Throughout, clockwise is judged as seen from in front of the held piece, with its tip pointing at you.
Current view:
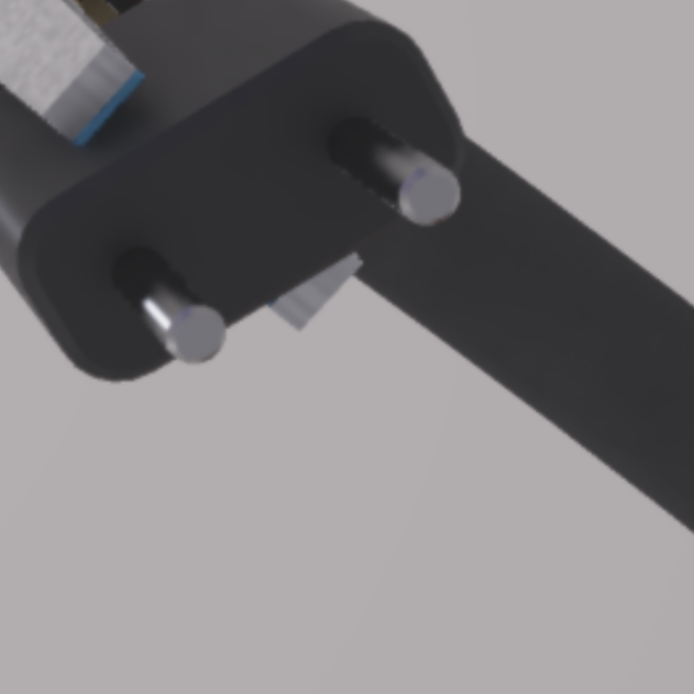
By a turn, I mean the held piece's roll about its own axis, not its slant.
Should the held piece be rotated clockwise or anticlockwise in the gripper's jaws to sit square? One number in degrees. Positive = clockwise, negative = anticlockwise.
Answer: -18
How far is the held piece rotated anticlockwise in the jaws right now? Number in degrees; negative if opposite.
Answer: -18
